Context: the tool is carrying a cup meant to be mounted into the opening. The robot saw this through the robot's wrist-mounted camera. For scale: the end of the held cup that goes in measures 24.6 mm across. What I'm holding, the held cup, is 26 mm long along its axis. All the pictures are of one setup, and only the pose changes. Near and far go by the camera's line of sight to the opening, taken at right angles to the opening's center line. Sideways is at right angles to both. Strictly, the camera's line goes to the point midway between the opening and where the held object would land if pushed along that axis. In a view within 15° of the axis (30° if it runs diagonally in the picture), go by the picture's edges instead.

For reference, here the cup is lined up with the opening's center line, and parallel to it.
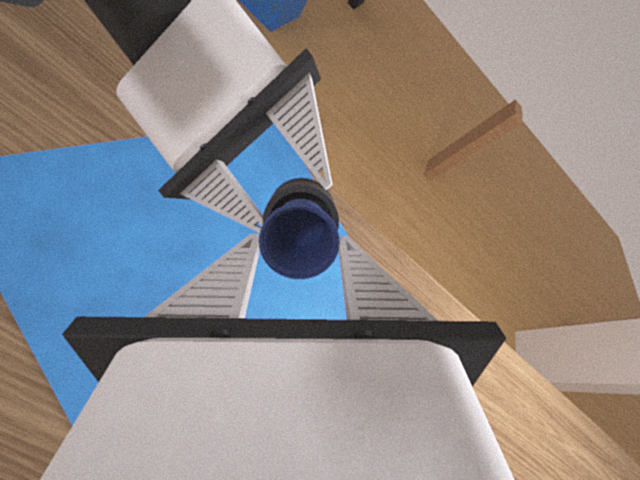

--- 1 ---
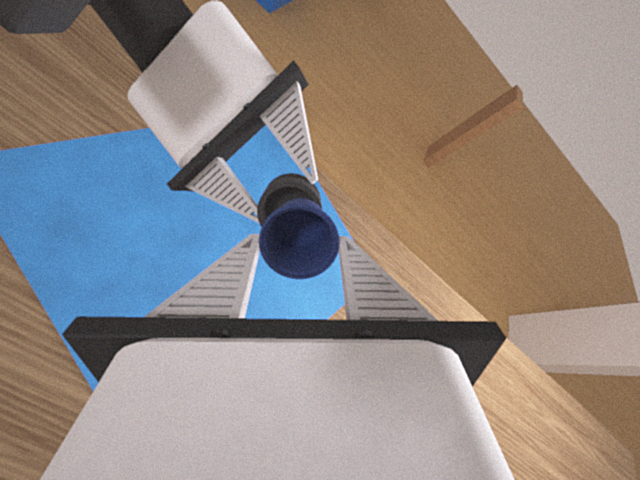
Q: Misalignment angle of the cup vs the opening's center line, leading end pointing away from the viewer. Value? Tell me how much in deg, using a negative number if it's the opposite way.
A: 2

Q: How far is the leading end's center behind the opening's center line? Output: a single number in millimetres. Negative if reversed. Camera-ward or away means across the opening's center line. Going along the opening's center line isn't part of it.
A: -4.4

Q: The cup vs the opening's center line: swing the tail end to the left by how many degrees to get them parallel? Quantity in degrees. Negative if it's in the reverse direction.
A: 0
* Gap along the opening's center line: 24.8 mm

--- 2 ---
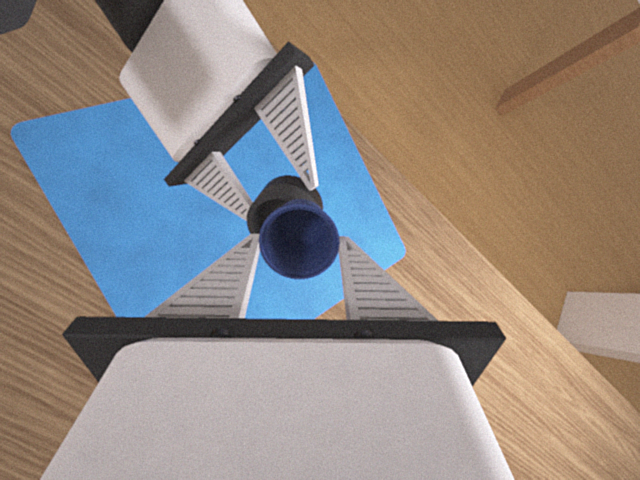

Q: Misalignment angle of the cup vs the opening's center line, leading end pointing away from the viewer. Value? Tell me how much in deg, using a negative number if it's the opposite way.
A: 16

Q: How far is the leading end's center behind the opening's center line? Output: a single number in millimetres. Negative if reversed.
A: -9.6

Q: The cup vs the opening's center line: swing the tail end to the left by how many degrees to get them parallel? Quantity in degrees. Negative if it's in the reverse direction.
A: 4
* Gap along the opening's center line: 4.8 mm

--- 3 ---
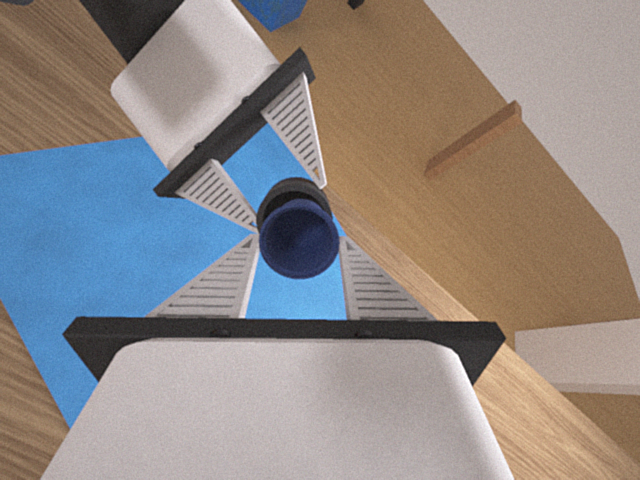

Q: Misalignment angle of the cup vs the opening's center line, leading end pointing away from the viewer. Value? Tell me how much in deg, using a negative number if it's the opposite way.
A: 0

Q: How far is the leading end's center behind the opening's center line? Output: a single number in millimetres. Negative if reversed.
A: 0.1

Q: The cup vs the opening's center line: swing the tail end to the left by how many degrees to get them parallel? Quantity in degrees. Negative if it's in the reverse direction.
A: 0
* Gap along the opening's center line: 0.2 mm

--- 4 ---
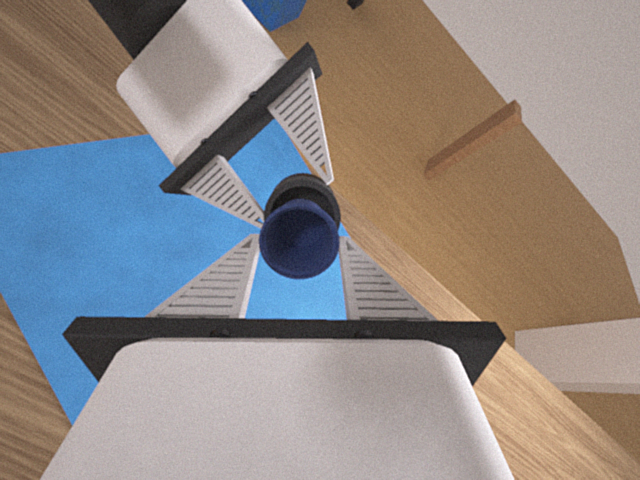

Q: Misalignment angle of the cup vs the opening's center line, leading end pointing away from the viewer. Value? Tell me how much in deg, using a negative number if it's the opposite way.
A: 0

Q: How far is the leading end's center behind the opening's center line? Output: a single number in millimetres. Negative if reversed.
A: 2.7

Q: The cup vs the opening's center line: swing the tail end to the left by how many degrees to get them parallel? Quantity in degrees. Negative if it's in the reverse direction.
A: 0
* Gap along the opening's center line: 0.2 mm

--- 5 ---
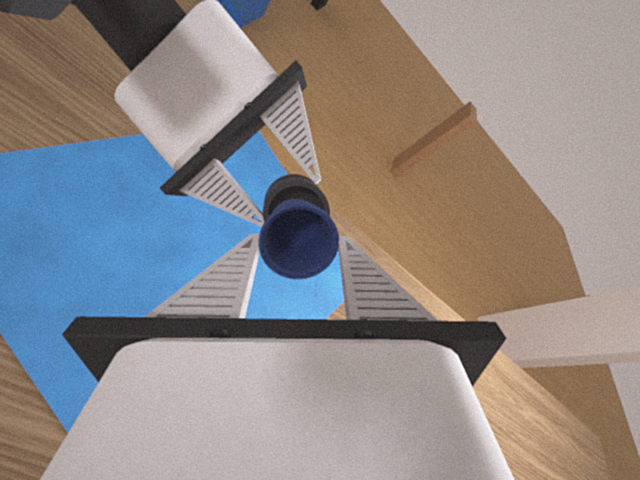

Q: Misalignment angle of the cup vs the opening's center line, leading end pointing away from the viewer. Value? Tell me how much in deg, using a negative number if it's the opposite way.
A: 0

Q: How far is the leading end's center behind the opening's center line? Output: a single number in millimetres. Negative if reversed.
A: -1.4

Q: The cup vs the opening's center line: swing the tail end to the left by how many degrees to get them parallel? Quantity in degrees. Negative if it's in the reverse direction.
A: 0
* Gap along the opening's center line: 20.5 mm

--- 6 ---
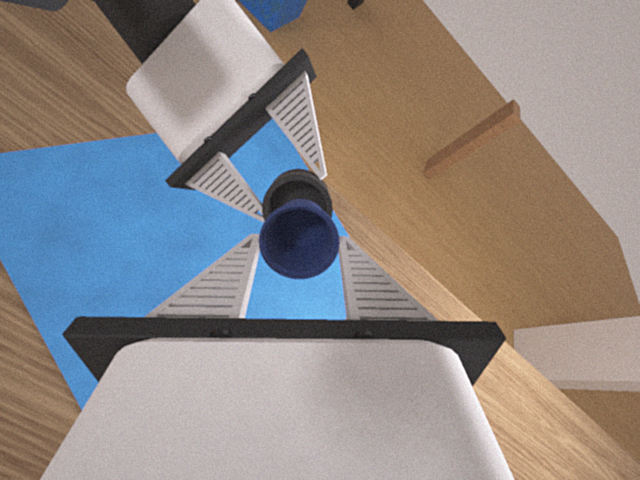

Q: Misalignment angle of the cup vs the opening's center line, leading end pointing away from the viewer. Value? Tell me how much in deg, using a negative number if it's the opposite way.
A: 0

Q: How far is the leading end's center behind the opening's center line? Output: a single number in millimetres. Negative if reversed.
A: 2.9

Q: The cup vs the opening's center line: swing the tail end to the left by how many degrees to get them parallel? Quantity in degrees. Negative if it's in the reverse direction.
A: 0
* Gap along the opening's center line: 13.7 mm
